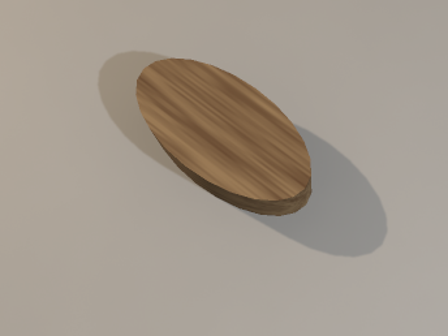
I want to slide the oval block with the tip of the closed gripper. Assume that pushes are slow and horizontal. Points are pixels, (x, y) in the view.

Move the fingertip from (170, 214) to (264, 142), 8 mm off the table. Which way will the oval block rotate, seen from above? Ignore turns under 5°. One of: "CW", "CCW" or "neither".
CCW
